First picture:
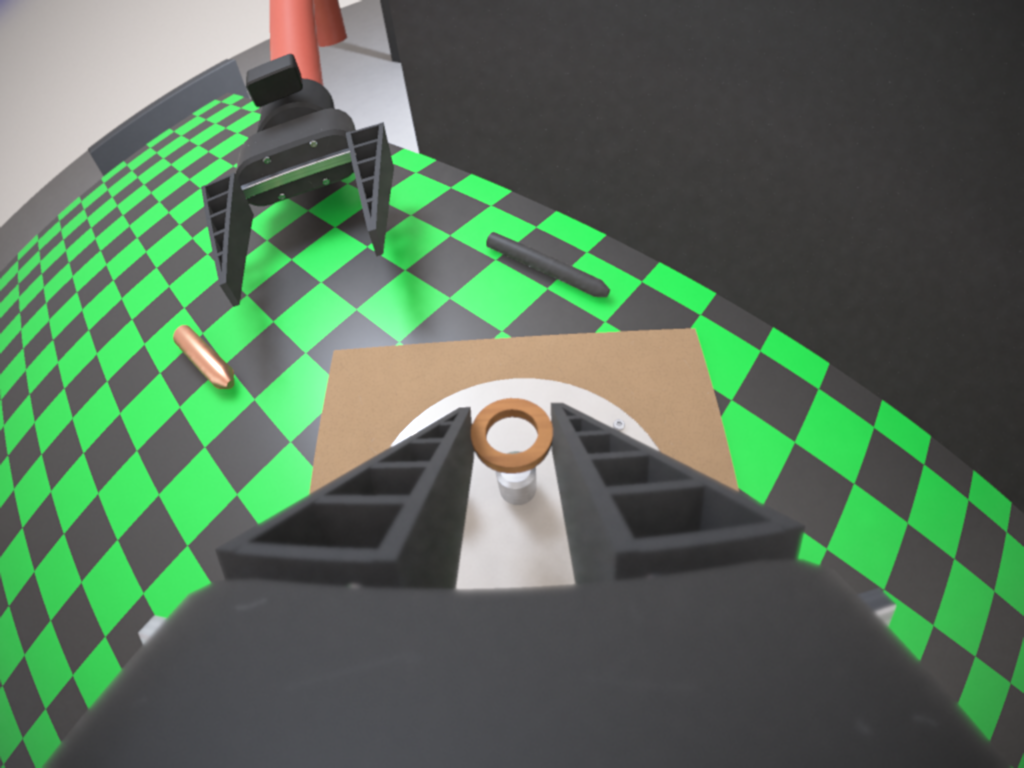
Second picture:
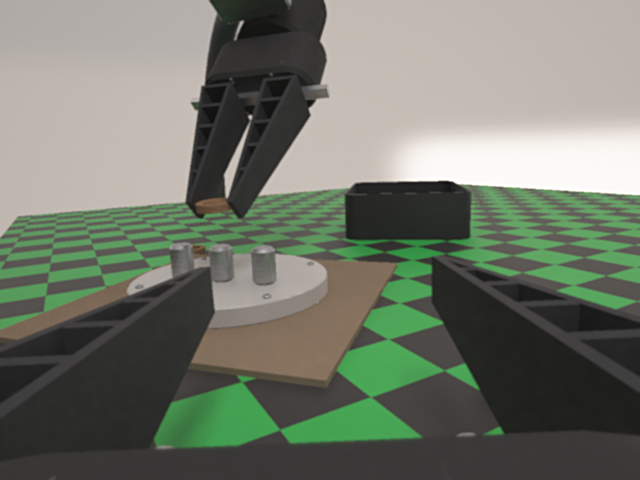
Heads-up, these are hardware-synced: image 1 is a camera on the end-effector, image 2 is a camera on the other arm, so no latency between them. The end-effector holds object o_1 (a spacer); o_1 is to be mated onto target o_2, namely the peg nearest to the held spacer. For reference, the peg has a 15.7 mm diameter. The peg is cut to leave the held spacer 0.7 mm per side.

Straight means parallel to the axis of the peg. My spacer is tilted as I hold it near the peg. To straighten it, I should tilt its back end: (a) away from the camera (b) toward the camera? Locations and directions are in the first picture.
b

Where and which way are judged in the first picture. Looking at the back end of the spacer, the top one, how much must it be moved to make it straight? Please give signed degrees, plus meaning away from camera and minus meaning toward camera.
-5°
